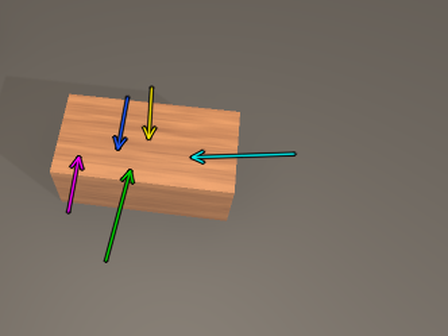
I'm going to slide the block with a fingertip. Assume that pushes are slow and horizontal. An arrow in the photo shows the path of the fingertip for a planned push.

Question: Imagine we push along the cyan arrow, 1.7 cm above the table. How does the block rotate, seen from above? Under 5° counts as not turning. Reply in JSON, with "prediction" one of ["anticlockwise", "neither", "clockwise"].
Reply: {"prediction": "neither"}

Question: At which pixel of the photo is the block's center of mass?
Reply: (148, 157)
